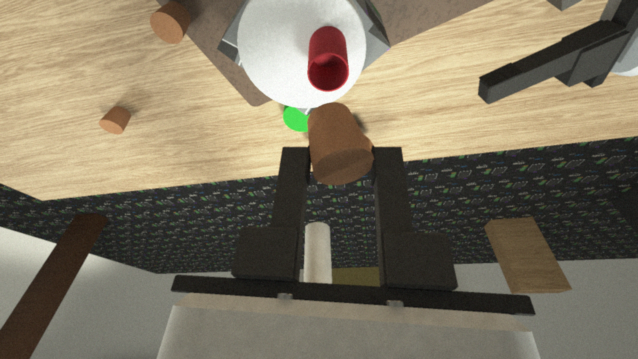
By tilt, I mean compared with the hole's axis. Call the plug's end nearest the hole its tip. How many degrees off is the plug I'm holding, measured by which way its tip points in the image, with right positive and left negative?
-11°
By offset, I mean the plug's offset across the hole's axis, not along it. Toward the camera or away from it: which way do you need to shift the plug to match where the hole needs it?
Away
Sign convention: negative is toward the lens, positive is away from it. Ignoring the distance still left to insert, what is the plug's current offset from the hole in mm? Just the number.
-9.0
